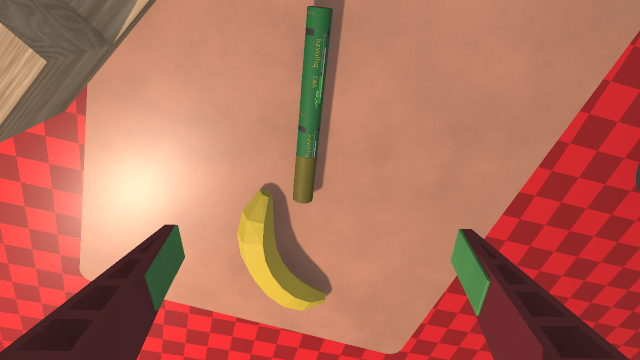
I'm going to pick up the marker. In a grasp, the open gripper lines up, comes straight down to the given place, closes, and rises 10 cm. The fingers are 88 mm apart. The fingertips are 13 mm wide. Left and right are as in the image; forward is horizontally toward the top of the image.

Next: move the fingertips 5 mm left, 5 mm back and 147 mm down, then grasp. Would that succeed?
No
